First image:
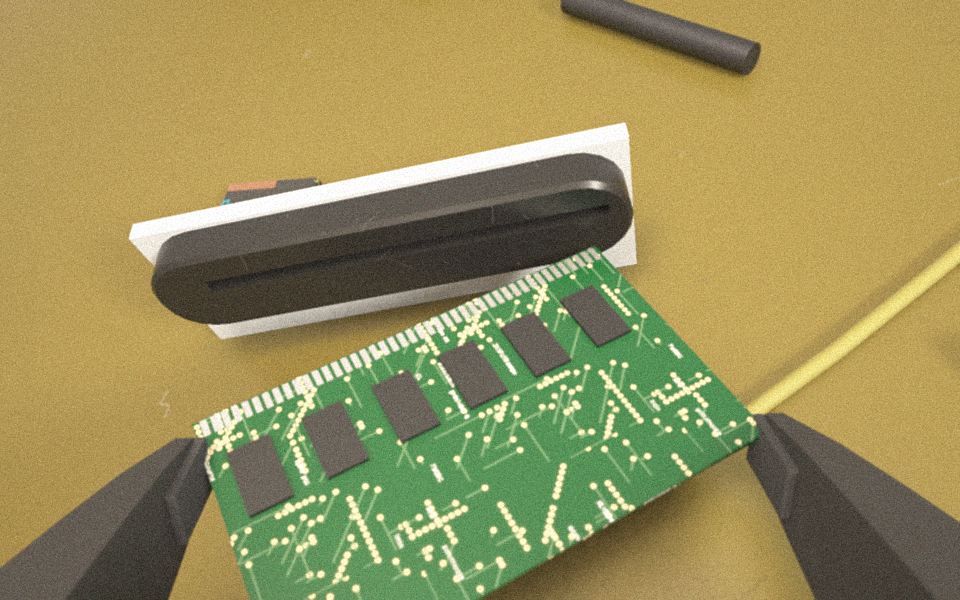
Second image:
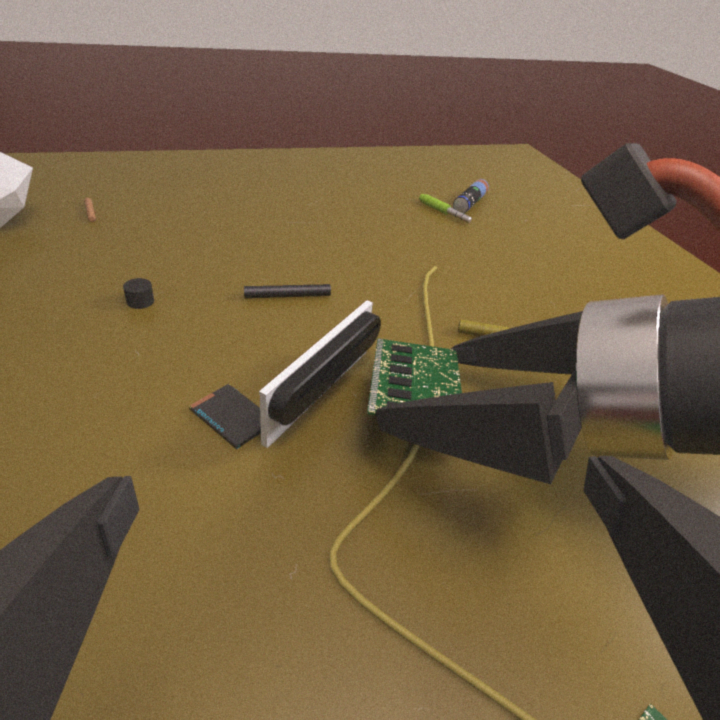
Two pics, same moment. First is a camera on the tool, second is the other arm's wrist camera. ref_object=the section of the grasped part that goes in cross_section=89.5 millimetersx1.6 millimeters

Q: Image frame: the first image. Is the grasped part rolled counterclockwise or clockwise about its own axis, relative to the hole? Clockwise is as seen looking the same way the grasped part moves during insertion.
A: Clockwise

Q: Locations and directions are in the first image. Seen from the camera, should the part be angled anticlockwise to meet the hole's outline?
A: Yes

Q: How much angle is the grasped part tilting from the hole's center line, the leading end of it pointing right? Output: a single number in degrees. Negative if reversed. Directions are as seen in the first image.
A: -24

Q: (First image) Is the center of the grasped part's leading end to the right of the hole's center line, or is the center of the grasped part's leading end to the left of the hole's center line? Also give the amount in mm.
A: Right, 1.6 mm

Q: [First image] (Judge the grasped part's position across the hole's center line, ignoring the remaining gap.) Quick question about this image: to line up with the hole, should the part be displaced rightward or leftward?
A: It should be displaced leftward.

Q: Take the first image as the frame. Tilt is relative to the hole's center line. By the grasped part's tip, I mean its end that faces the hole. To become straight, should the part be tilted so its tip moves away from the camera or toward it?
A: It should be tilted so its tip moves toward the camera.

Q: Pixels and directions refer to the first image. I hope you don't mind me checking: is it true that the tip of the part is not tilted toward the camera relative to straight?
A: Yes

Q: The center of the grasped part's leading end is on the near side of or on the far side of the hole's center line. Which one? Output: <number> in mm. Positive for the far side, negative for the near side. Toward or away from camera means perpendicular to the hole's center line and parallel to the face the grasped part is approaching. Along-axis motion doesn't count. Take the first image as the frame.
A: -0.5

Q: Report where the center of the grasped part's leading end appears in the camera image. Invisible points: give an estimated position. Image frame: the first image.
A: (410, 329)

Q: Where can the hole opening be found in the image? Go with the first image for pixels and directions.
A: (402, 250)

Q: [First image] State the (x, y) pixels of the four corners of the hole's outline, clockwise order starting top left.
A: (205, 282), (608, 204), (609, 216), (213, 291)

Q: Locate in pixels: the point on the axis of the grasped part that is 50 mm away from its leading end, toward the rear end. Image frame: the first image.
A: (540, 536)

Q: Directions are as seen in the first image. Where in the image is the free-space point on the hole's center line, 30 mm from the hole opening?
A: (402, 366)

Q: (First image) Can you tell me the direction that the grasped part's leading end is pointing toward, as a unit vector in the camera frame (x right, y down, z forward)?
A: [-0.48, -0.65, 0.59]

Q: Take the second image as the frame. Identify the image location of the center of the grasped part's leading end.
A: (372, 371)

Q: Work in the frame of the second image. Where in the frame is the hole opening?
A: (341, 359)

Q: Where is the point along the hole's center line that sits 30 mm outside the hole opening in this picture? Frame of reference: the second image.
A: (383, 378)

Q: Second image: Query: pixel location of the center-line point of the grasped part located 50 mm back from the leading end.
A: (454, 383)

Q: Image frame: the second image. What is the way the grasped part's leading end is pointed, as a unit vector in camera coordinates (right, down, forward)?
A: [-0.99, -0.15, 0.02]

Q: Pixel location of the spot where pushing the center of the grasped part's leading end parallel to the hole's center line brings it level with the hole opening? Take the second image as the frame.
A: (342, 357)

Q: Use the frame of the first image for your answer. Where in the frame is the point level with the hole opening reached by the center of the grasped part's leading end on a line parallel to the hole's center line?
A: (409, 248)

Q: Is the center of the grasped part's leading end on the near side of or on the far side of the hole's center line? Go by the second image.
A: Far side

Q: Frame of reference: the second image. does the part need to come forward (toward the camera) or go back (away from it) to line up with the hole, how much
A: forward, 1.2 mm
